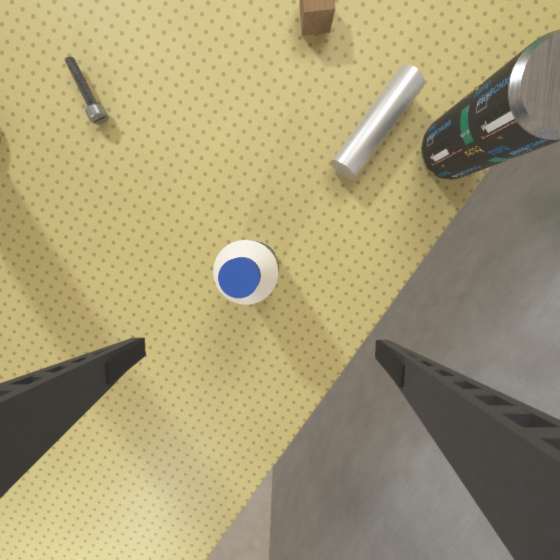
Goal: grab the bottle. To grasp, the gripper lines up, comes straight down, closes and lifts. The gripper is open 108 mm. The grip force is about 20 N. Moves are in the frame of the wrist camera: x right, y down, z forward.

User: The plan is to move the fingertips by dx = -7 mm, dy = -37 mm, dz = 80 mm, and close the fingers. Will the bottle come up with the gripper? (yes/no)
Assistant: yes

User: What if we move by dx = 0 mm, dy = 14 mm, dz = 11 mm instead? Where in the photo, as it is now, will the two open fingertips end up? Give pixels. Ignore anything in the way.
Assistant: (156, 369) and (367, 371)

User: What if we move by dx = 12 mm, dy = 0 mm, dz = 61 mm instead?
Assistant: (205, 325) and (361, 326)

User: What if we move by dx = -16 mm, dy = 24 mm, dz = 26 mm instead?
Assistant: (140, 378) and (331, 380)

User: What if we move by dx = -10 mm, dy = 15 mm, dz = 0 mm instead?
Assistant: (124, 379) and (353, 381)

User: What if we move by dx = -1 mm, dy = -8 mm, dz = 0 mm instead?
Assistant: (143, 329) and (372, 331)

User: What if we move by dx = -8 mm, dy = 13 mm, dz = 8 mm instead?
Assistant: (138, 369) and (354, 371)
